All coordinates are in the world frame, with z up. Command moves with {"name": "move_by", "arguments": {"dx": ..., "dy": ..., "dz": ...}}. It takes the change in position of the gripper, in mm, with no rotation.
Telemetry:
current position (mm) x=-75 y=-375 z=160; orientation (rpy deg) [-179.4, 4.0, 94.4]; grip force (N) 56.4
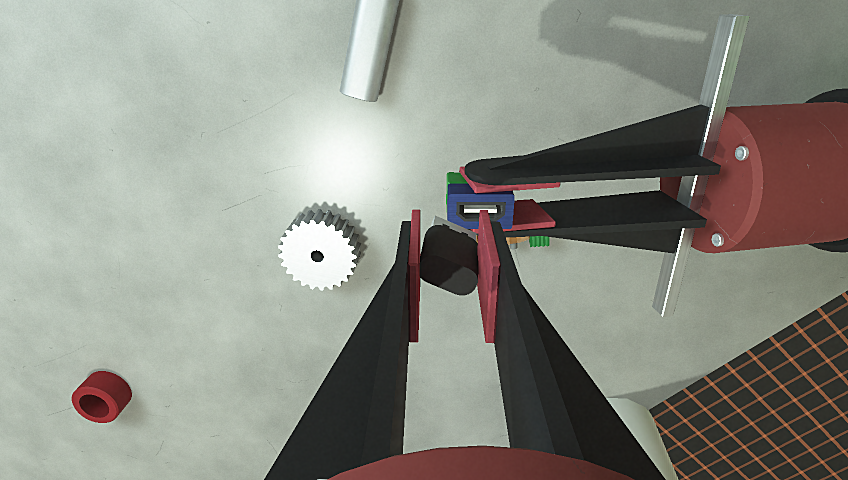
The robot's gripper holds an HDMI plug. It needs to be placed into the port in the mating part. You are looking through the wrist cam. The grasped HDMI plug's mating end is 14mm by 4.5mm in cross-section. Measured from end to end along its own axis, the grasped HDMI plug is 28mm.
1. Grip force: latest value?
56.4 N
